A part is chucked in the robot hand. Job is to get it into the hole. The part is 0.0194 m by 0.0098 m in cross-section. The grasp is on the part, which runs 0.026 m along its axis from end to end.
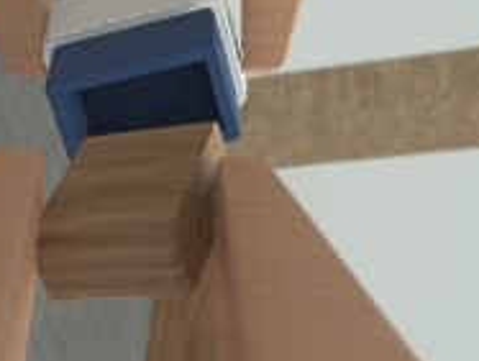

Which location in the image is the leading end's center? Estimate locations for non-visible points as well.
x=161, y=156

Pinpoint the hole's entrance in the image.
x=143, y=112

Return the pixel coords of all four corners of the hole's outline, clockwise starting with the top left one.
x=60, y=94, x=205, y=59, x=225, y=130, x=84, y=163

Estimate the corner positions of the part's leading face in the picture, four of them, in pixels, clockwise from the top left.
x=94, y=139, x=213, y=124, x=229, y=175, x=112, y=186

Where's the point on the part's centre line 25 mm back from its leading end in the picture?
x=107, y=266

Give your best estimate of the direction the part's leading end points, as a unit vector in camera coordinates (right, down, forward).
[0.37, -0.49, 0.79]

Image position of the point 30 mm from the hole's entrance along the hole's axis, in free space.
x=140, y=224

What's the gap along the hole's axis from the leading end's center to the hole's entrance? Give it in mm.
9.5 mm

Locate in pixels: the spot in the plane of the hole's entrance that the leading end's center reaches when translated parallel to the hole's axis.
x=161, y=125

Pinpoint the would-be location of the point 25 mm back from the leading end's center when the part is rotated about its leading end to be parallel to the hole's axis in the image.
x=161, y=259

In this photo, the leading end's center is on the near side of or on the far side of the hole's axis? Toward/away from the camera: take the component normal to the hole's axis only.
Far side

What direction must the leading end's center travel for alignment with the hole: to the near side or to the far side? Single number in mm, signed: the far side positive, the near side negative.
-2.0

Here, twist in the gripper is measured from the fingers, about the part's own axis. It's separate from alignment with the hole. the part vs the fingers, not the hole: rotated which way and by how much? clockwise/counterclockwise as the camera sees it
counterclockwise, 20°

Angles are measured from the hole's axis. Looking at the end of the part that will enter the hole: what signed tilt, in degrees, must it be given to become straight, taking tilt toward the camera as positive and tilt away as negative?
-4°

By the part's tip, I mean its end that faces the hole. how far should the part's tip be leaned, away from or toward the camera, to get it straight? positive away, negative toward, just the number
+4°

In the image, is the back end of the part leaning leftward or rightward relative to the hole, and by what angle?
Leftward, 15°

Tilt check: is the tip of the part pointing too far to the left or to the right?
right

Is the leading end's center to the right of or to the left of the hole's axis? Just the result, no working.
Right

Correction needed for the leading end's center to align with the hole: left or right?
Left
